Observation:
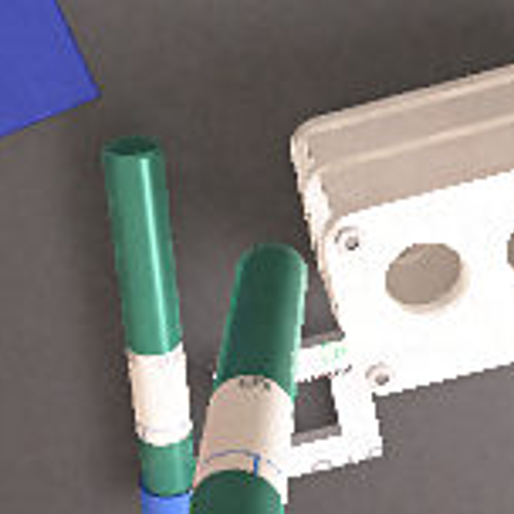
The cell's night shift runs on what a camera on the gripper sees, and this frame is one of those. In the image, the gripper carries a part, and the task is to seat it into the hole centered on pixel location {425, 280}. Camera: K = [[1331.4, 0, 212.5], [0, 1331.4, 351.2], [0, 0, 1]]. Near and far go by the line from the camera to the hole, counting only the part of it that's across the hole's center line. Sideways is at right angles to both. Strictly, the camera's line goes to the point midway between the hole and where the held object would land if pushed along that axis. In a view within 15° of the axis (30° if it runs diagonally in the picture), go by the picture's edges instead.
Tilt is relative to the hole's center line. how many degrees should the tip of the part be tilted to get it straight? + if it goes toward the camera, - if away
+6°
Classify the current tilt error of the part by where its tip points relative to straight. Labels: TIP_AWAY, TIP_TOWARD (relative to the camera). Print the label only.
TIP_AWAY
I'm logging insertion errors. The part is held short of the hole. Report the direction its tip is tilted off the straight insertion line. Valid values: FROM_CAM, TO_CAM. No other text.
FROM_CAM
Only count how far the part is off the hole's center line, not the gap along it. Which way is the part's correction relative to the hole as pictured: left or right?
Right
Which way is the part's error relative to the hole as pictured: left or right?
Left
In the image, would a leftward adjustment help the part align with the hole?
No
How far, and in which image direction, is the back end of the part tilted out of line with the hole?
10° to the left
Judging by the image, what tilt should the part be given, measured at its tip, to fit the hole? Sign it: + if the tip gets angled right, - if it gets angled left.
-10°
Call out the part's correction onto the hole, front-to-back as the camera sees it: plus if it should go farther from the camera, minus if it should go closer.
+20.5 mm
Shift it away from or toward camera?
Away
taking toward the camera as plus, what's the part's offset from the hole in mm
+20.5 mm
